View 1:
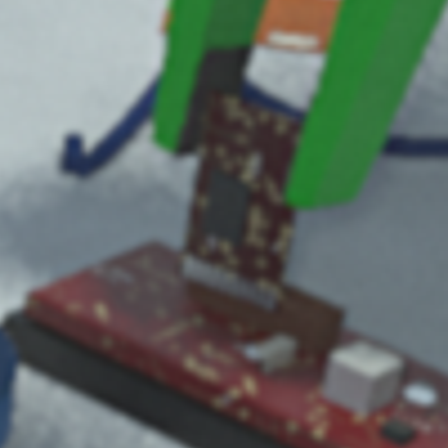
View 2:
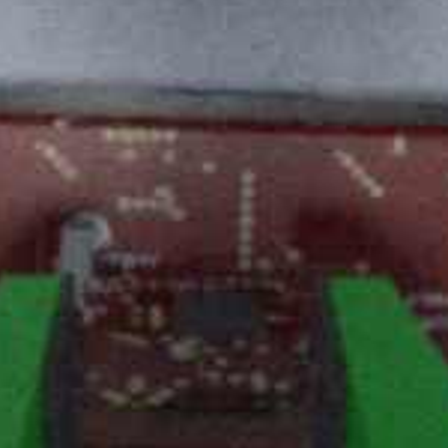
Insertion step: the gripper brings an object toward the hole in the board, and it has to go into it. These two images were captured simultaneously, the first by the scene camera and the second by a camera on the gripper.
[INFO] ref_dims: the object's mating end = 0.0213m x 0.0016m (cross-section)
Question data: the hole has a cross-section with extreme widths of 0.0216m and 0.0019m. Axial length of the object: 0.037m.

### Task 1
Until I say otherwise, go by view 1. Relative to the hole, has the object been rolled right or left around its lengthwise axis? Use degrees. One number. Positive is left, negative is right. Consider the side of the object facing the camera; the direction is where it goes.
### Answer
-1
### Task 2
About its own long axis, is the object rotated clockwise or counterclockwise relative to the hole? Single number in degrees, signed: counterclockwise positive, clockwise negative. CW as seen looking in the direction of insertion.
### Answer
1
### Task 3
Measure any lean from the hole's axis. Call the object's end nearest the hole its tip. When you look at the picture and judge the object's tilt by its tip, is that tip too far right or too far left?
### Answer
The tip is too far right.
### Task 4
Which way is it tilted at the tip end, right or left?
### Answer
right
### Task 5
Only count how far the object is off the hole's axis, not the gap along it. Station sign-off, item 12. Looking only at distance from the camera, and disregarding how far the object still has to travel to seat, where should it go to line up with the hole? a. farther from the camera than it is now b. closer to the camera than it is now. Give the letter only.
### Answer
a
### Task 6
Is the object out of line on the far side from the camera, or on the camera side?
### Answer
On the camera side, 12.2 mm.
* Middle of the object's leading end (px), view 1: (227,292)
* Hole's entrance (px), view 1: (268,285)
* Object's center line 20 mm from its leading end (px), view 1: (245,192)
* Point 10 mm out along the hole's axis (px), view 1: (279,237)
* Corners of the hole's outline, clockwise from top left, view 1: (218,265), (224,262), (319,306), (313,308)
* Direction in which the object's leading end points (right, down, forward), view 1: [-0.12, 0.93, 0.36]
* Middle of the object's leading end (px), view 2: (184,285)
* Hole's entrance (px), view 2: (175,403)
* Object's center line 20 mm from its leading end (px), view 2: (190,339)
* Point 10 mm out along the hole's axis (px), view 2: (174,435)
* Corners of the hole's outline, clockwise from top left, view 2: (77,392), (273,398), (273,415), (77,408)
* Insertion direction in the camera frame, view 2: [0.02, -0.21, 0.98]
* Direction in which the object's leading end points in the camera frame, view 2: [-0.02, -0.21, 0.98]
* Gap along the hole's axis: 2.3 mm
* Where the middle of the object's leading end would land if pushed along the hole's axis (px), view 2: (184,280)
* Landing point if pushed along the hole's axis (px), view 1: (225,303)
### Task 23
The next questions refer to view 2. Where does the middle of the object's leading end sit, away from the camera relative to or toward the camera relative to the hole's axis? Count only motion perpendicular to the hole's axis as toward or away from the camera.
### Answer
Toward
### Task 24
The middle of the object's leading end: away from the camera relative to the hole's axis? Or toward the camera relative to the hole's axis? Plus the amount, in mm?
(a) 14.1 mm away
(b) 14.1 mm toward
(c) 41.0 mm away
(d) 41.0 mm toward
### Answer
b
